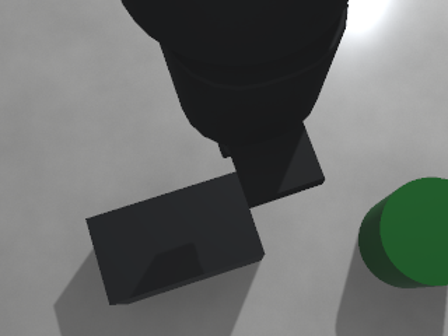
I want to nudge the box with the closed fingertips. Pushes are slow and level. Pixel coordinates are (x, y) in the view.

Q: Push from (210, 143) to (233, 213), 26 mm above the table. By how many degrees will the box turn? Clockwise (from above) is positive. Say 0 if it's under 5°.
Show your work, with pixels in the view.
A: In the view, it goes mostly down.
The center of mass is at (179, 241).
The push's line passes right of the center of mass.
Pushing down, right of the center of mass, turns it clockwise.
Answer: 29
